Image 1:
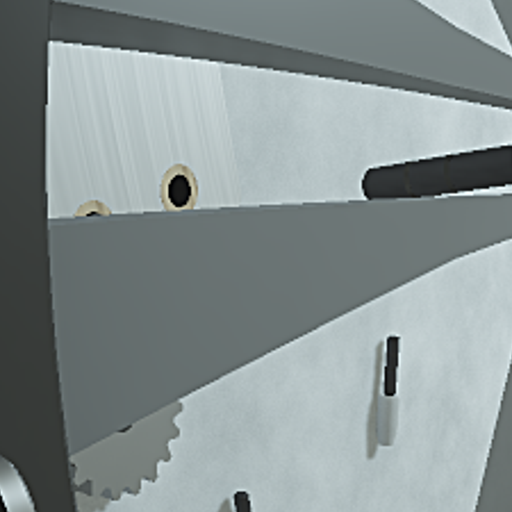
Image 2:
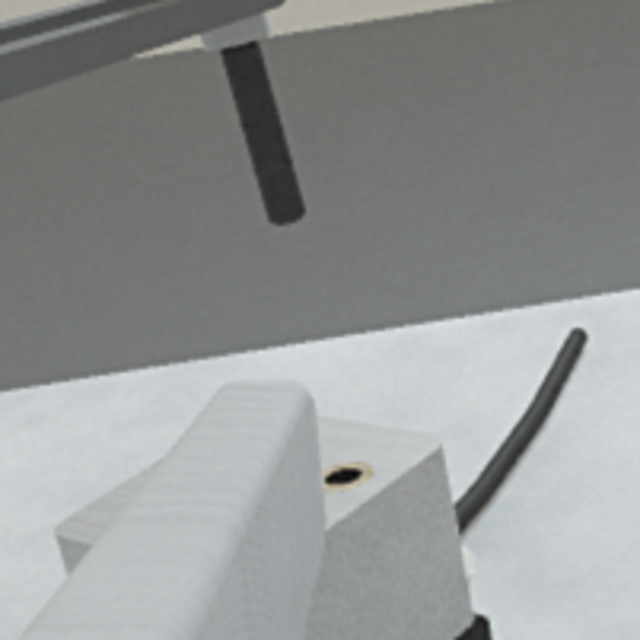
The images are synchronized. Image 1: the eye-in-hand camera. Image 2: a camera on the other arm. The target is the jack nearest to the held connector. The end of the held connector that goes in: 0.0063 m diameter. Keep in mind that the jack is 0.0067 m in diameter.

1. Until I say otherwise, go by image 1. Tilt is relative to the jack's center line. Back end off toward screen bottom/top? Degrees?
Toward screen top, 7°
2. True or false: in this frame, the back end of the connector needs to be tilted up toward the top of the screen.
False
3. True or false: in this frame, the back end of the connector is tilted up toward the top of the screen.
True
